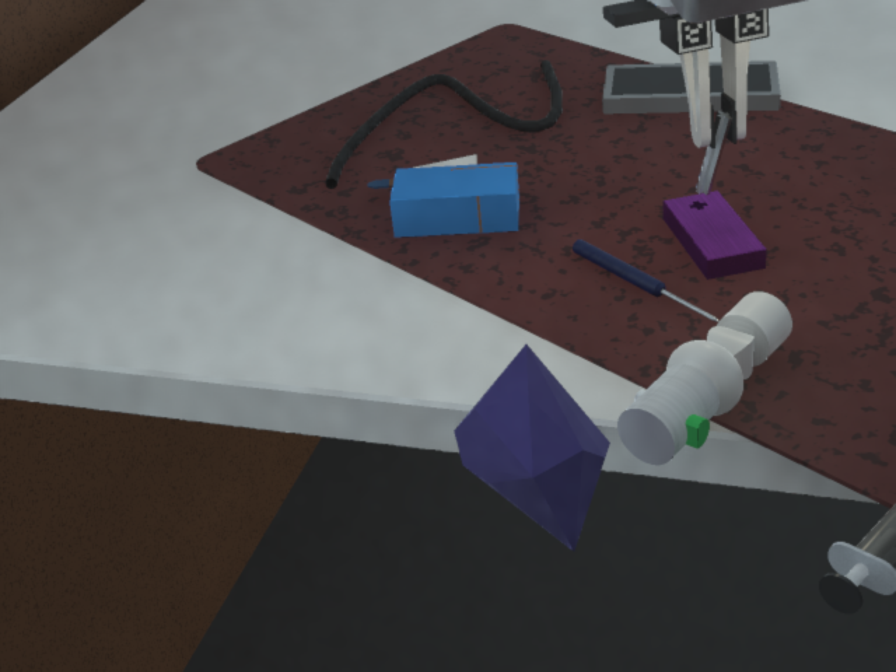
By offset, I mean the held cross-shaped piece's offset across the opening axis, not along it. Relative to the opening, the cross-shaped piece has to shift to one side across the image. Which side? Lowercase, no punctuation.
left
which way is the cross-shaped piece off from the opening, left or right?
right
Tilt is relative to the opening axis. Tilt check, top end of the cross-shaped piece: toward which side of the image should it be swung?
Left
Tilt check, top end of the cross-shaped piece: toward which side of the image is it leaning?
Right
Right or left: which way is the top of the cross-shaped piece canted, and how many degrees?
Right, 13 degrees
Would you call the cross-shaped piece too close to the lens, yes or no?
Yes
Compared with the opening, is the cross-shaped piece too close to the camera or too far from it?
Too close
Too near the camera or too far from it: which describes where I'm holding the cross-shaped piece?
Too near the camera.
